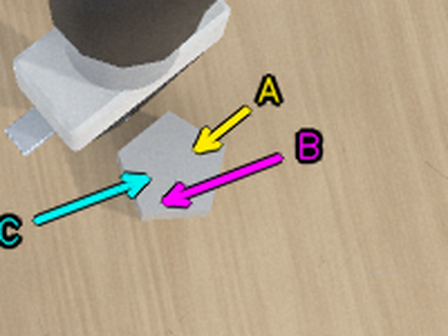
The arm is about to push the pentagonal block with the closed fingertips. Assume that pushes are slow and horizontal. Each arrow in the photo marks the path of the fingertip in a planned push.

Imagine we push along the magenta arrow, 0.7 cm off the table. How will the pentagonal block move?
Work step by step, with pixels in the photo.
The push goes from (278, 158) to (166, 201).
In the photo, it goes mostly left.
The center of mass is at (171, 170).
The push's line passes below the center of mass.
Pushing left, below the center of mass, turns it clockwise.
Answer: It slides, and turns clockwise by about 35° (seen from above).
